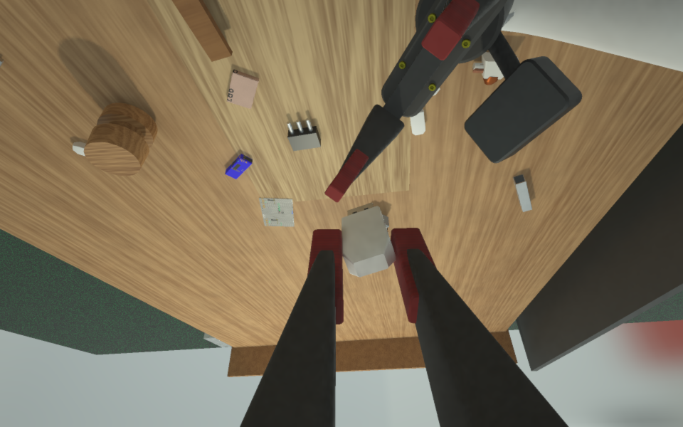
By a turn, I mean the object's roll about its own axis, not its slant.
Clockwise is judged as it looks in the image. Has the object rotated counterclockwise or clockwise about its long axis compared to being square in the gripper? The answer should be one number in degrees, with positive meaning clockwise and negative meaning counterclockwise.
-19
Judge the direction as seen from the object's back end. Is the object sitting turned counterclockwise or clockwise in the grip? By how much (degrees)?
19° counterclockwise
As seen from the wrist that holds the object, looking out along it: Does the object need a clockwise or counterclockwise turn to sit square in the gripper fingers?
Clockwise
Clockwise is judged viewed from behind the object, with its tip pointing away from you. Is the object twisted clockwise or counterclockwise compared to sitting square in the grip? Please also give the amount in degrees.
19° counterclockwise
